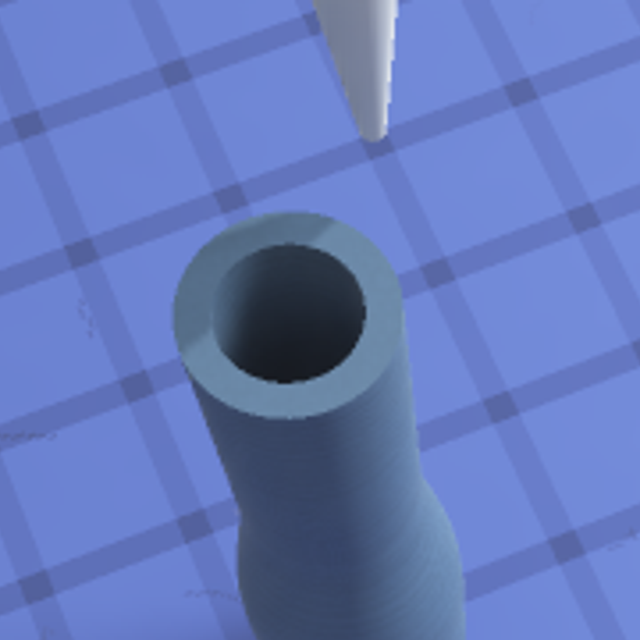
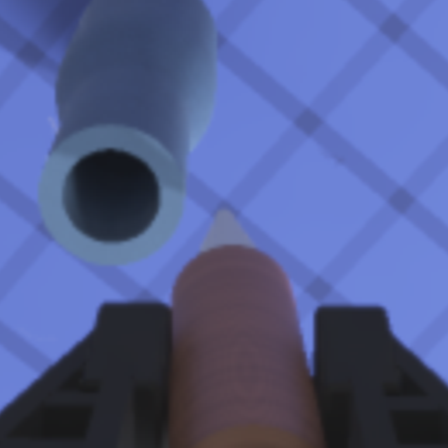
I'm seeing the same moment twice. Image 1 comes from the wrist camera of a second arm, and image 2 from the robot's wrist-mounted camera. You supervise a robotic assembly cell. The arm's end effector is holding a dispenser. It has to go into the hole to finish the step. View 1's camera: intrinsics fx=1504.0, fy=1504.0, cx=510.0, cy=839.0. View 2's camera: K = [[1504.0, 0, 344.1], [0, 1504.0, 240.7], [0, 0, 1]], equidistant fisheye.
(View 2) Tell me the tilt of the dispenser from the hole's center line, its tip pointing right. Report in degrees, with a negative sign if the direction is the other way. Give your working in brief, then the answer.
Tip at (224, 217)
50 mm back along its center line: (239, 379)
If it were straight, that would be at (224, 395)
The difference has a component of 12.8 px right
At about 10.98 px/mm, that's 12.8 / 10.98 = 1.2 mm
Its tail end leans asin(1.2 / 50) = 1° that way, so its tip points left
=> -1
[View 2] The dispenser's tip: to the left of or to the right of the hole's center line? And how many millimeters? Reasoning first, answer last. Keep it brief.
Tip at (224, 217), hole at (111, 196)
Gap along the axis ≈ 5.8 mm
Pushed straight in, it lands at (224, 202)
Its miss has a component of 112.9 px right
Scale that way ≈ 7.95 px/mm
Offset = 112.9 / 7.95 = 14.2 mm
=> Right, 14.2 mm
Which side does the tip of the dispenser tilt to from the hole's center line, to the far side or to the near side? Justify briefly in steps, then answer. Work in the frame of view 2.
If it were straight, the dispenser would be seen about 19° from end-on
It's seen about 17° from end-on
Its tail end leans 19 - 17 = 2° to the near side, so its tip points to the far side
=> Far side
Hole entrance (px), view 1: (288, 313)
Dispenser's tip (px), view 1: (372, 130)
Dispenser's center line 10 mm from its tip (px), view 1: (359, 30)
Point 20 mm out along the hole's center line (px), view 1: (248, 146)
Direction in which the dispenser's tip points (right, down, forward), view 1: [0.01, 0.26, 0.97]
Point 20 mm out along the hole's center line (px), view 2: (98, 251)
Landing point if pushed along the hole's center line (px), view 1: (378, 178)
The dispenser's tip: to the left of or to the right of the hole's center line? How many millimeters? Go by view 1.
Right, 9.1 mm
